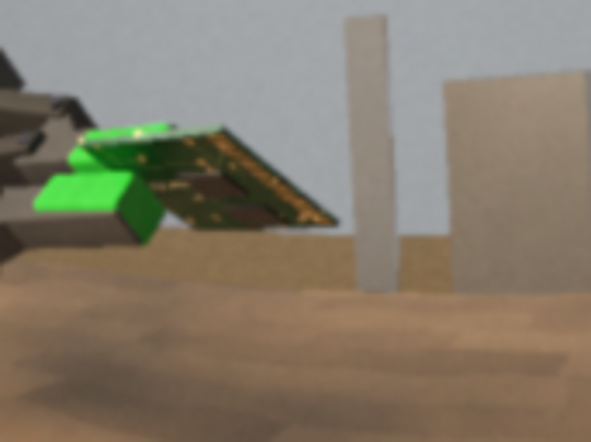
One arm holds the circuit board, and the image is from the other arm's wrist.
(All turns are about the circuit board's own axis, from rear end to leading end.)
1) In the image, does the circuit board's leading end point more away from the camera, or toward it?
Toward

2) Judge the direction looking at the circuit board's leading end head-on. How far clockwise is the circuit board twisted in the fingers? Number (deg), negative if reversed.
-17

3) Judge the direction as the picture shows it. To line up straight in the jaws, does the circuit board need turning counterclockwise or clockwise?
Clockwise

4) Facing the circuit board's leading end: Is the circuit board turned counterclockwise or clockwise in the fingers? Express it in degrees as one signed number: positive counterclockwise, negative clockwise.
+17
